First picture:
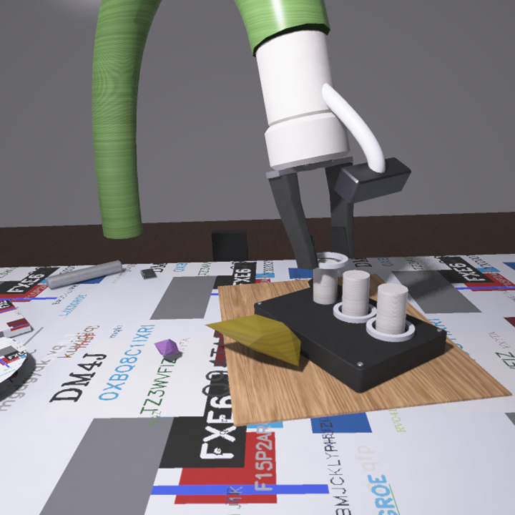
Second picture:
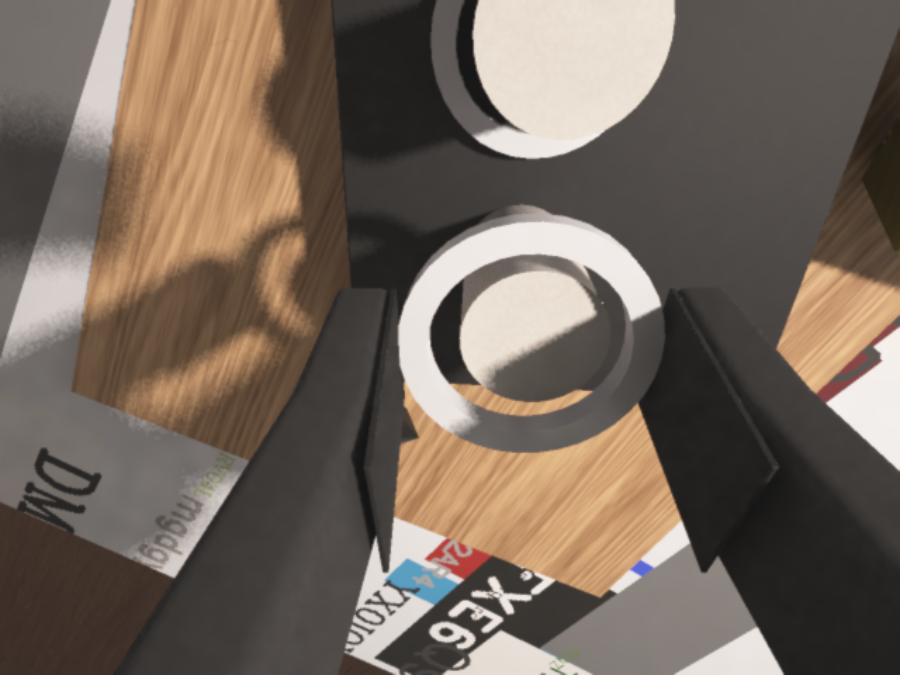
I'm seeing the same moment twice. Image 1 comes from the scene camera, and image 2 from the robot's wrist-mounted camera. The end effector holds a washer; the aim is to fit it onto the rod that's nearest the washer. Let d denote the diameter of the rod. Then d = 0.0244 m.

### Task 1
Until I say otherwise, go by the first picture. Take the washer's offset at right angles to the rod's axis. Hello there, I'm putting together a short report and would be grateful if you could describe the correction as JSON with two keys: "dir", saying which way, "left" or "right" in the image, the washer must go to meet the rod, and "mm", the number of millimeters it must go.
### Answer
{"dir": "left", "mm": 1.6}

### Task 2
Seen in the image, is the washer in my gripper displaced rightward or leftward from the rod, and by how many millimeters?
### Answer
Rightward, 1.6 mm

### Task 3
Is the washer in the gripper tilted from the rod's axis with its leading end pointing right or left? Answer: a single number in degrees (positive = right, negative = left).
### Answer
0
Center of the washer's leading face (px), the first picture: (327, 262)
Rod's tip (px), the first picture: (325, 262)
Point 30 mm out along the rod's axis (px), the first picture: (326, 234)
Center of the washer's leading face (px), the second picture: (526, 337)
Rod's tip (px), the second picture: (534, 341)
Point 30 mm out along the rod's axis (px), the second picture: (560, 470)
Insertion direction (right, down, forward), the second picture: [0.05, -0.48, 0.88]
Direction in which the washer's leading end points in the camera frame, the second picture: [0.05, -0.48, 0.88]
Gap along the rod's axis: 0.2 mm
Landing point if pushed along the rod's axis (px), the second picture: (526, 336)
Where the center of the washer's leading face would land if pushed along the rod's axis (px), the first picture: (327, 262)

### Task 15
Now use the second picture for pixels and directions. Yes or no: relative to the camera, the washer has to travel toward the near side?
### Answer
No
